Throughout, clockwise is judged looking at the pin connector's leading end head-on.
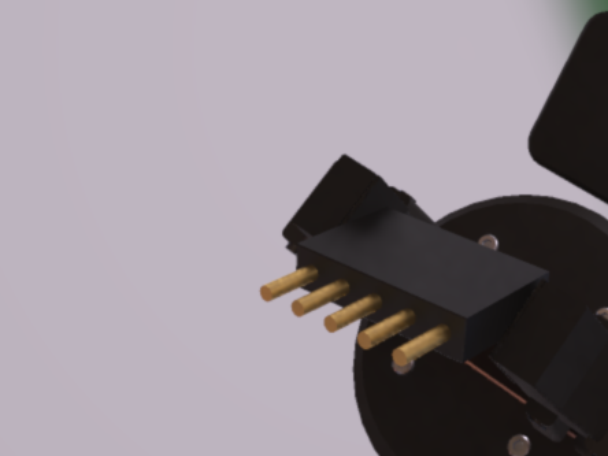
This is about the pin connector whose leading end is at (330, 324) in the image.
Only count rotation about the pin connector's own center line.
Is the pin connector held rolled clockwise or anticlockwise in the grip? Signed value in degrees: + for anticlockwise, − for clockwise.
10
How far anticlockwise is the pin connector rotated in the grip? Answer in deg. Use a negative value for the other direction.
10
